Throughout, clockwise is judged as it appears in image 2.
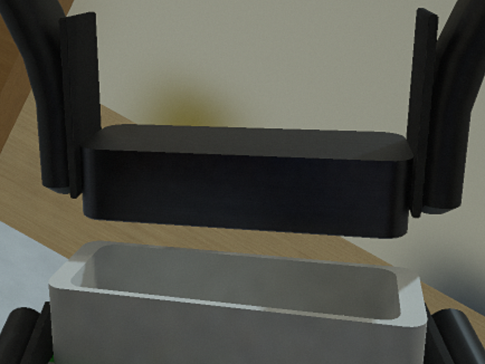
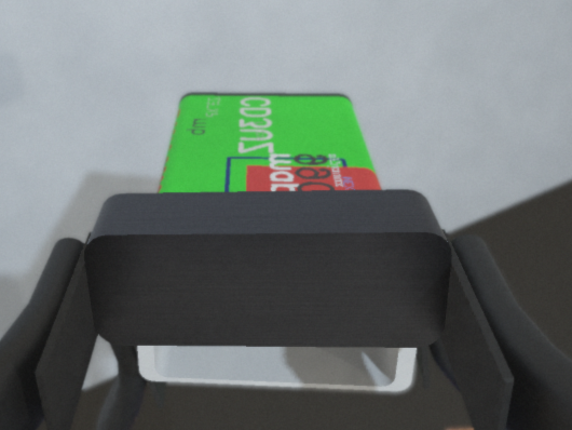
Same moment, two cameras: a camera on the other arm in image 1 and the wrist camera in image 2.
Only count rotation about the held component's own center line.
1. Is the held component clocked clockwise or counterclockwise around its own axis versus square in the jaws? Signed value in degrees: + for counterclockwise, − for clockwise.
0

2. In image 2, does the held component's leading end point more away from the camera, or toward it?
Away
